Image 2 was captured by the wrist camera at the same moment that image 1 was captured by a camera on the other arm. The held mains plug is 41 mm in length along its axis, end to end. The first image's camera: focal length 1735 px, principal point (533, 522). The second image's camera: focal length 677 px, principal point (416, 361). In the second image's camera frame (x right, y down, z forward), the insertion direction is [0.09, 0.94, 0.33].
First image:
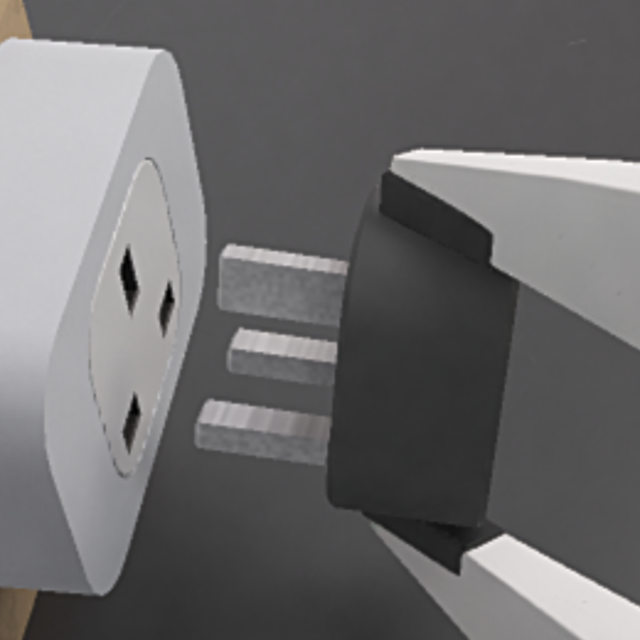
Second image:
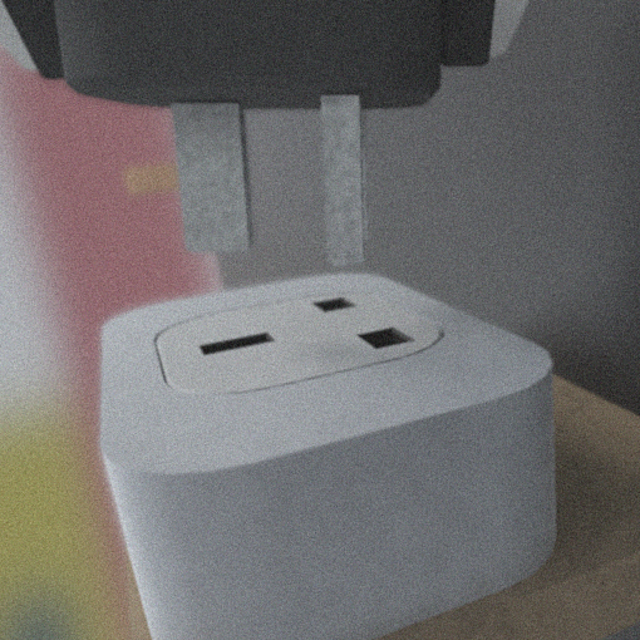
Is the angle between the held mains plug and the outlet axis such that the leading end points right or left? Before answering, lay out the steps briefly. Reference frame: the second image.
Leading end at (278, 250)
20 mm back along its center line: (268, 87)
If it were straight, that would be at (253, 87)
The difference has a component of 15.3 px right
At about 8.28 px/mm, that's 15.3 / 8.28 = 1.8 mm
Its back end leans asin(1.8 / 20) = 5° that way, so its leading end points left
Final answer: left

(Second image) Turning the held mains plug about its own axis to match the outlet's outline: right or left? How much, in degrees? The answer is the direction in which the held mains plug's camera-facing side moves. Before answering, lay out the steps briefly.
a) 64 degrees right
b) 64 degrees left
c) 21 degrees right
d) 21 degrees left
Across its leading end, its midline runs from (190, 251) to (366, 249)
Matched to the outlet, that would run from (187, 255) to (361, 245)
So it's rolled about 21° left
Final answer: c

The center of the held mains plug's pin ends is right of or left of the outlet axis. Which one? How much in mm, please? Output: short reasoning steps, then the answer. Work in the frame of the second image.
Leading end at (278, 250), outlet at (291, 332)
Gap along the axis ≈ 11.3 mm
Pushed straight in, it lands at (291, 332)
Its miss has a component of 0.2 px left
Scale that way ≈ 7.39 px/mm
Offset = 0.2 / 7.39 = 0.0 mm
Final answer: 0.0 mm

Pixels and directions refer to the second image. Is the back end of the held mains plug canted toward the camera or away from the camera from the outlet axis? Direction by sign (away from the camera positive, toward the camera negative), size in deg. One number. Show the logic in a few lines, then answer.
If it were straight, the held mains plug would be seen about 81° from end-on
It's seen about 83° from end-on
Its back end leans 83 - 81 = 2° away from the camera, so its leading end points toward the camera
Final answer: 2
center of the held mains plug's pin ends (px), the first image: (218, 325)
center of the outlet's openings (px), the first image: (138, 318)
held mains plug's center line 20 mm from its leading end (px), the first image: (361, 346)
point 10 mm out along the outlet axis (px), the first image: (209, 324)
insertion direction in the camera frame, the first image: [-1.00, -0.09, 0.05]
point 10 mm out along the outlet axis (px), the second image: (280, 260)
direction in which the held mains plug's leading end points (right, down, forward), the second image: [0.00, 0.96, 0.29]
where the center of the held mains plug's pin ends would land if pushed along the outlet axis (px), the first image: (138, 318)

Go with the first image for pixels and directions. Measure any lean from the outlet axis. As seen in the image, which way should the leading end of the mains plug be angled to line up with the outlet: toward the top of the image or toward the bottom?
bottom

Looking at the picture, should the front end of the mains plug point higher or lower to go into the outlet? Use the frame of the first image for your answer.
lower
